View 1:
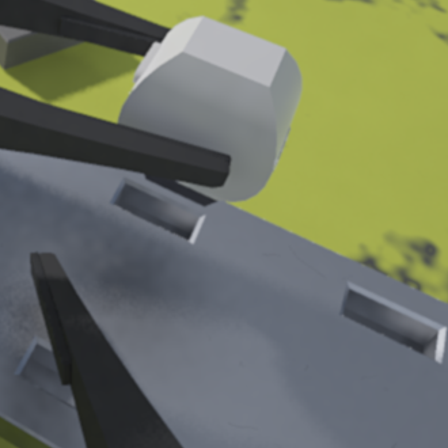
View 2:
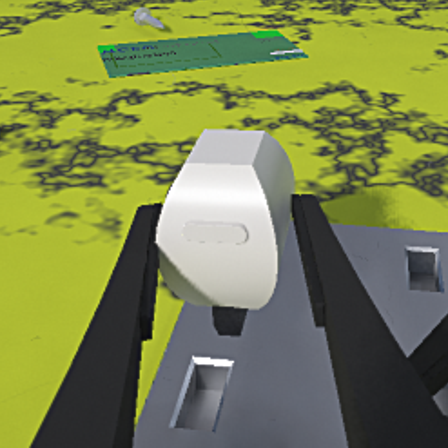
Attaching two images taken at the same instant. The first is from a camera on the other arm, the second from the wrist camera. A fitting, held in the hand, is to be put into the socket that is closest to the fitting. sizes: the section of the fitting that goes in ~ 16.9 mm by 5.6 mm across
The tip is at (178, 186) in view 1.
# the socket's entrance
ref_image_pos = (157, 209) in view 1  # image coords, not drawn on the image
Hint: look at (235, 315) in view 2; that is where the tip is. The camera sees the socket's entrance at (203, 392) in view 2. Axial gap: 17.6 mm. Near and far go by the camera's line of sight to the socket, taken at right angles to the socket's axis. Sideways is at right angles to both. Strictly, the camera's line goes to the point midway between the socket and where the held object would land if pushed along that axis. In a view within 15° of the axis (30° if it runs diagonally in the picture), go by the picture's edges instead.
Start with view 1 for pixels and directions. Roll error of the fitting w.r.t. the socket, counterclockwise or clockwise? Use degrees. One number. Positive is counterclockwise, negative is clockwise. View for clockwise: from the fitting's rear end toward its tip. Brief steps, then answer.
Across its tip, its midline runs from (149, 173) to (207, 200)
Matched to the socket, that would run from (149, 173) to (207, 200)
So it's rolled about 0°
Answer: 0
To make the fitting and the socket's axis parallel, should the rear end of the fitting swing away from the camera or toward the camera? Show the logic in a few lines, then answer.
Tip at (178, 186)
30 mm back along its center line: (220, 83)
If it were straight, that would be at (219, 87)
The difference has a component of 4.0 px away from the camera
At about 3.45 px/mm, that's 4.0 / 3.45 = 1.2 mm
Its rear end leans asin(1.2 / 30) = 2° that way, so its tip points toward the camera
Answer: toward
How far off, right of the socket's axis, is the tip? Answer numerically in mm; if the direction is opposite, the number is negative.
2.3
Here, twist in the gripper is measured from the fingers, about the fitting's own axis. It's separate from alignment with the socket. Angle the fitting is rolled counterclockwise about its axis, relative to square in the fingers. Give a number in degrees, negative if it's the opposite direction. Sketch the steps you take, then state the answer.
Across its tip, its midline runs from (149, 173) to (207, 200)
Square in the fingers, that would run from (147, 177) to (208, 195)
So it's rolled about 13° clockwise
Answer: -13
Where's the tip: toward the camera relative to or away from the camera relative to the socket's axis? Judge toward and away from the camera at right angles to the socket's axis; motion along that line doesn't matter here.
toward
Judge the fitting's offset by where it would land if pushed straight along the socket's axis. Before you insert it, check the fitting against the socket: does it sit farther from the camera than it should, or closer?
Closer
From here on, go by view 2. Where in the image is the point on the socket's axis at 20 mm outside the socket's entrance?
(201, 310)
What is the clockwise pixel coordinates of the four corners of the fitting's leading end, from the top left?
(231, 295), (251, 297), (240, 336), (219, 335)
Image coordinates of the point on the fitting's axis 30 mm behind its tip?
(229, 184)
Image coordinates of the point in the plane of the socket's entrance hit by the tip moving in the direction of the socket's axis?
(236, 386)
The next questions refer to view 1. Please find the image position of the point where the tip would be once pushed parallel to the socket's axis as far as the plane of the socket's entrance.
(158, 234)
